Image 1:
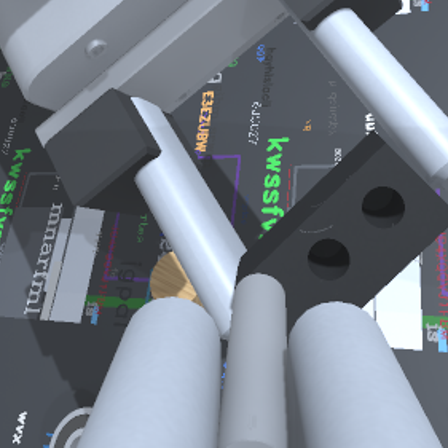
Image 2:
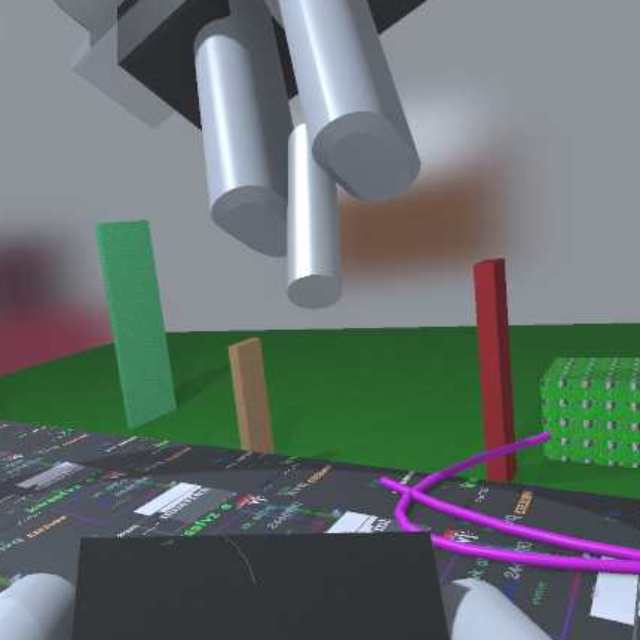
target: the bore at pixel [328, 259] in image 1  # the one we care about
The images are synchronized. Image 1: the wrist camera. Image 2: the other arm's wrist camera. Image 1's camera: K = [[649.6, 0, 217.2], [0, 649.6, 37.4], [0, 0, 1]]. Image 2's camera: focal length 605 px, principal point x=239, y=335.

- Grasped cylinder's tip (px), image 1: x=259, y=297
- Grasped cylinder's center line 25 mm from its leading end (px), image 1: x=253, y=436
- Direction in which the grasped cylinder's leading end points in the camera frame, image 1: [0.09, -0.15, 0.99]
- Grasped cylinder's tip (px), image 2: x=314, y=292
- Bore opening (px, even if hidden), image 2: x=276, y=545
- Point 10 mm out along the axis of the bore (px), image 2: x=271, y=463
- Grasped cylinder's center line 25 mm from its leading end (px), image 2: x=311, y=161
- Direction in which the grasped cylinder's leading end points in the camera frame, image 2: [-0.05, 0.82, -0.57]
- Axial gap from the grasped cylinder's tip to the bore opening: 29 mm
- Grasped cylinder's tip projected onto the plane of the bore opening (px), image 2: x=340, y=526
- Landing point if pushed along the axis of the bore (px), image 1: x=263, y=233
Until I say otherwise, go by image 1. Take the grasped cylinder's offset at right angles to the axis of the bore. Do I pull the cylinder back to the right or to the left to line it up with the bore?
right
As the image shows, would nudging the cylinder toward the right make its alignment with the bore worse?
No
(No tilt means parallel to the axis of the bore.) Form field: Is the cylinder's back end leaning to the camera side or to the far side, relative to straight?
The back end leans 8° to the far side.
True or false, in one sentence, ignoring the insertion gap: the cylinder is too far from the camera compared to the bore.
False, it is not too far from the camera.
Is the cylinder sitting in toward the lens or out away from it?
in
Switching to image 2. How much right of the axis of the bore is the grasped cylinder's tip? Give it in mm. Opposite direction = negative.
7
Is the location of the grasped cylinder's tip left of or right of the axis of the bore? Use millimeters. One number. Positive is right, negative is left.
7
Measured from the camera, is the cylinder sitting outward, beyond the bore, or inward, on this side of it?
Inward
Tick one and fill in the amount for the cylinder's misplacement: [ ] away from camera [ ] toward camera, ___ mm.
Toward camera, 10 mm
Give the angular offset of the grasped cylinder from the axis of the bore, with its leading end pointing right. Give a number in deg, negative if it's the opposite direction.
-4
